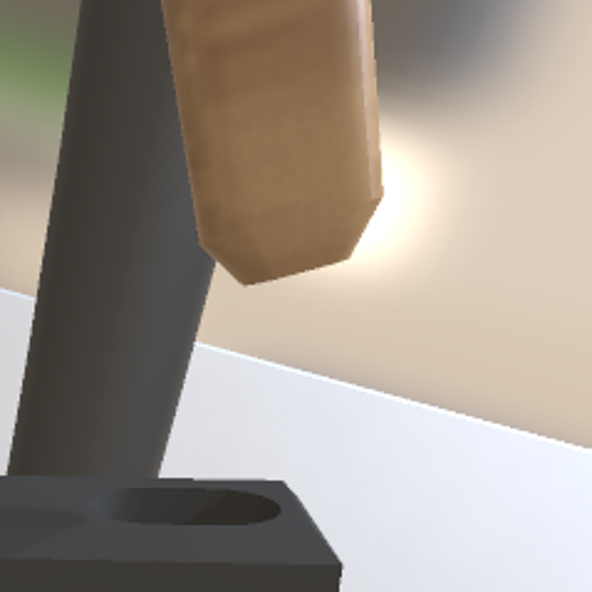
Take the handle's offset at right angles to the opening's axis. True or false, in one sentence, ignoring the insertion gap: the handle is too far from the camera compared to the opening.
False, it is not too far from the camera.

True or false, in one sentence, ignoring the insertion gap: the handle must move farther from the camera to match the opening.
True, it must move farther from the camera.

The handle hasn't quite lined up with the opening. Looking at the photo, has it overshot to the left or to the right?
It has overshot to the right.

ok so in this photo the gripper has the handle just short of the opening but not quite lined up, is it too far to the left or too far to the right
too far to the right

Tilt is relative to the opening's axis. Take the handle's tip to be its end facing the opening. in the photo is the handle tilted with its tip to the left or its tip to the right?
right

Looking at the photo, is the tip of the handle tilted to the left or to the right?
To the right.

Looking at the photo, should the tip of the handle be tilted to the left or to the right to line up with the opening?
To the left.
